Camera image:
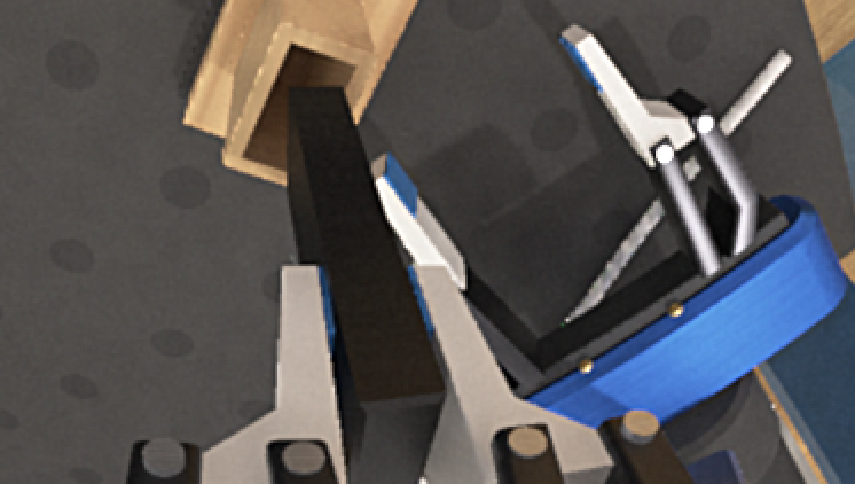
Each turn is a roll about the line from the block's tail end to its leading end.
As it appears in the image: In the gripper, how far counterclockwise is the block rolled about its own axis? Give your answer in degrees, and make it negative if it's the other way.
2
